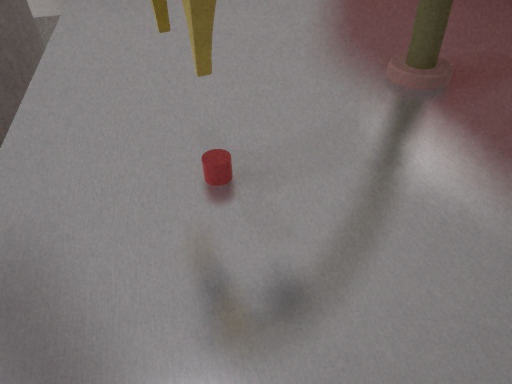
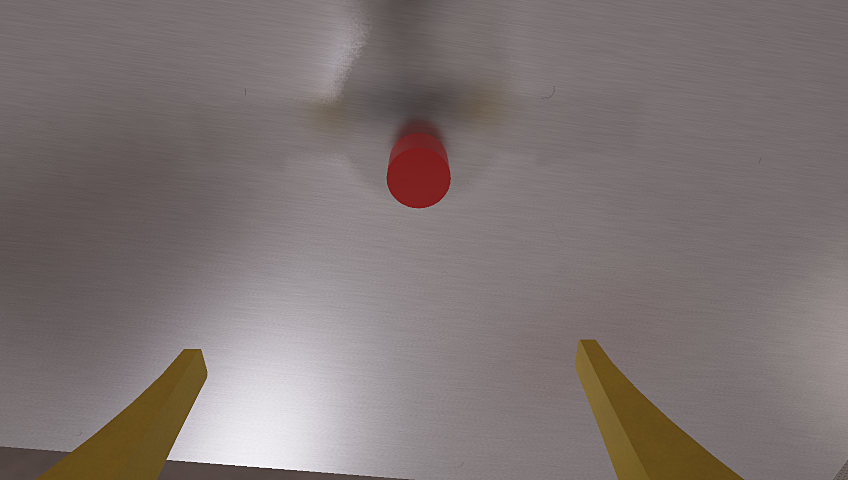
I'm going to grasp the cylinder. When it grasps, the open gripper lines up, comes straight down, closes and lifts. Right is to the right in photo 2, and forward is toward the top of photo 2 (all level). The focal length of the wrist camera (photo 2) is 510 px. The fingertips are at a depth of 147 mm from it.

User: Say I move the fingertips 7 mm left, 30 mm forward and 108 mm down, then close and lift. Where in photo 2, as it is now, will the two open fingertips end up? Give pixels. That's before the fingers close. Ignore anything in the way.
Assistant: (264, 148) and (502, 143)

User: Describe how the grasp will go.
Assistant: It slips out as the fingers close.

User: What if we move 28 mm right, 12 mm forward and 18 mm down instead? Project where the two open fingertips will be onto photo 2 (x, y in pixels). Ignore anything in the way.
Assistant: (311, 290) and (657, 282)

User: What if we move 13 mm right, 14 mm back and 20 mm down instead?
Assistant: (274, 353) and (593, 345)
